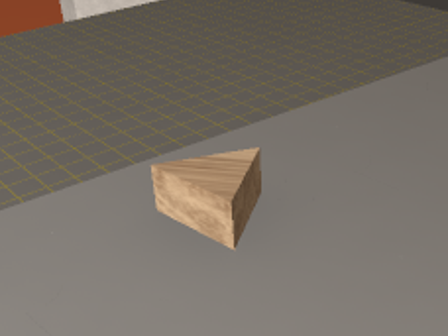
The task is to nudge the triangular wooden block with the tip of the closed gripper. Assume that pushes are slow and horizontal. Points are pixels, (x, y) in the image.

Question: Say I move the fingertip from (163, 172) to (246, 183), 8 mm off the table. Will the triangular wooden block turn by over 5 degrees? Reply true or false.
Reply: true
